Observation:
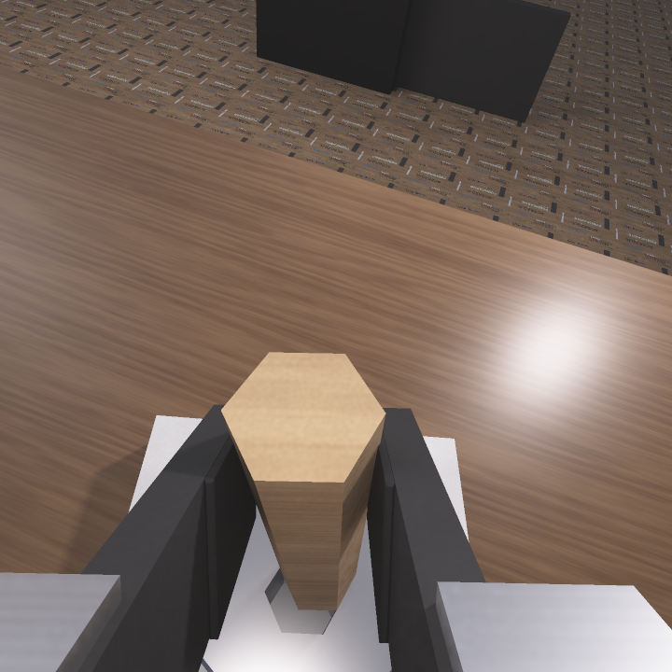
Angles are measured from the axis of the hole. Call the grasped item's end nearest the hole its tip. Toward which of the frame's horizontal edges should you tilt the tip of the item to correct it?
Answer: Toward the bottom edge

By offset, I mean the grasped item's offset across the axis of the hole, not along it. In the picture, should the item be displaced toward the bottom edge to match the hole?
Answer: Yes

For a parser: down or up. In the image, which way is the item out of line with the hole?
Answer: up

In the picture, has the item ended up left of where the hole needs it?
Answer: No

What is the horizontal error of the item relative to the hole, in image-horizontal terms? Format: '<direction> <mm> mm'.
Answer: right 3.8 mm

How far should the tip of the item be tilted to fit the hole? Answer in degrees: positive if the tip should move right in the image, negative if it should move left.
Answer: -6°
